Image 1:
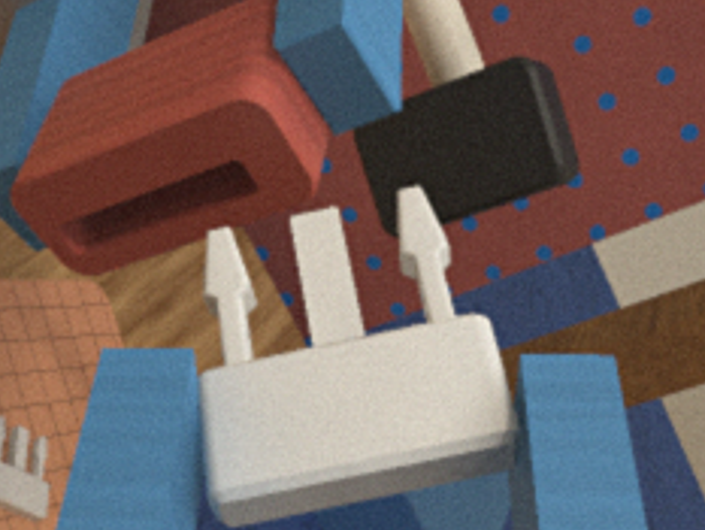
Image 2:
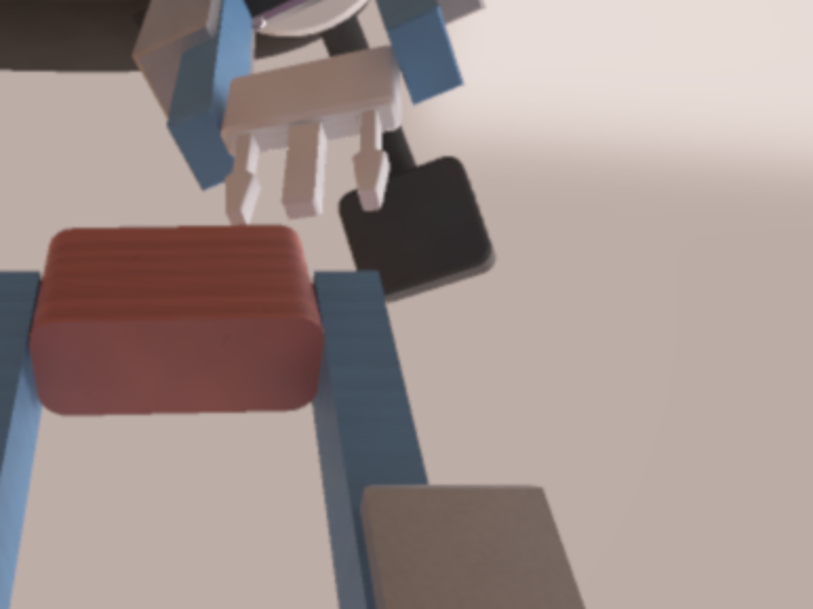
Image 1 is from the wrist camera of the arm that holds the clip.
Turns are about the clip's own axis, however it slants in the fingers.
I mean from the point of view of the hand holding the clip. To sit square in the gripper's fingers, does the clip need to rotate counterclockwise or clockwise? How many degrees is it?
7° clockwise

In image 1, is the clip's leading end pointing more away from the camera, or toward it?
Away
